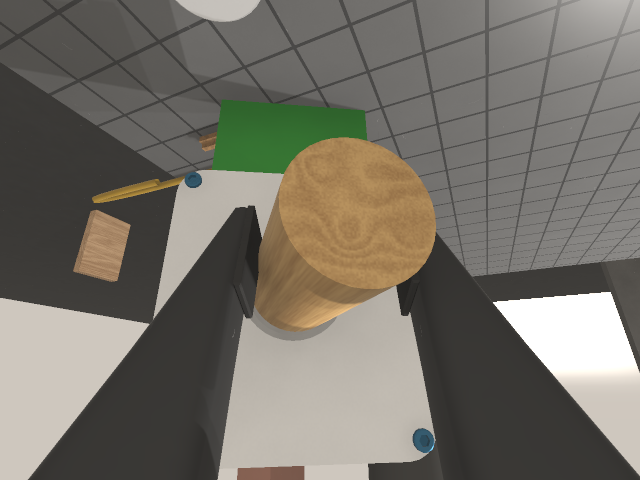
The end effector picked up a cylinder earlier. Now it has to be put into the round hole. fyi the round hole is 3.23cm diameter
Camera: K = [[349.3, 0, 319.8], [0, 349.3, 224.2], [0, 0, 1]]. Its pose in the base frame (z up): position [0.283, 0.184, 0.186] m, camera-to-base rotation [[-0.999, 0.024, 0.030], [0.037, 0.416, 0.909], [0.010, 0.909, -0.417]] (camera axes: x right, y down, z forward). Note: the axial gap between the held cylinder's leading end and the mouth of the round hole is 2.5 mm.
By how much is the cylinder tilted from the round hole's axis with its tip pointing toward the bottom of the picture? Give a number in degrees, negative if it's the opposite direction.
-1

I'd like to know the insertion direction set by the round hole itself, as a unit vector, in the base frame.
[0.15, 0.99, 0.00]

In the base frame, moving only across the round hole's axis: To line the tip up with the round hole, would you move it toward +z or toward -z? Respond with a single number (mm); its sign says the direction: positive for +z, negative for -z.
0.0

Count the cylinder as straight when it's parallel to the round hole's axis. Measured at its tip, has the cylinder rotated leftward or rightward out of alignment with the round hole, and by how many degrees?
Leftward, 9°

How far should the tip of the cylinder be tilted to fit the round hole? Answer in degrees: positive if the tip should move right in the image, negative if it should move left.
+9°

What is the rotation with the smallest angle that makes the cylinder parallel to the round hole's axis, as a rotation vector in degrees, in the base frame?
[1, 0, 9]
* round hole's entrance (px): [294, 286]
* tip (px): [295, 284]
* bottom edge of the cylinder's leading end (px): [294, 331]
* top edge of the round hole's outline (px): [295, 243]
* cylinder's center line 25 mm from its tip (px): [313, 263]
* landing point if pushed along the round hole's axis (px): [295, 286]
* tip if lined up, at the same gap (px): [294, 284]
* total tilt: 9 degrees
